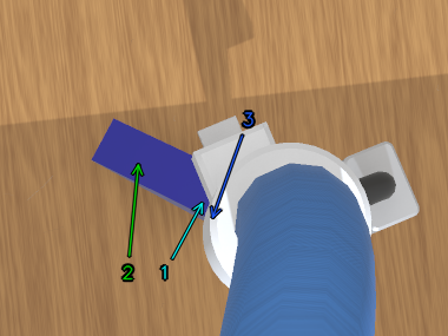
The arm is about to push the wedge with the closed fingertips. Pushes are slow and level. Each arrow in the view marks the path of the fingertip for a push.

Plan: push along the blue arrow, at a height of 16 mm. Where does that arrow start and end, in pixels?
From [242, 135] to [212, 217]

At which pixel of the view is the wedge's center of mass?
[175, 176]

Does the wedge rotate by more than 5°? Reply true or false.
true
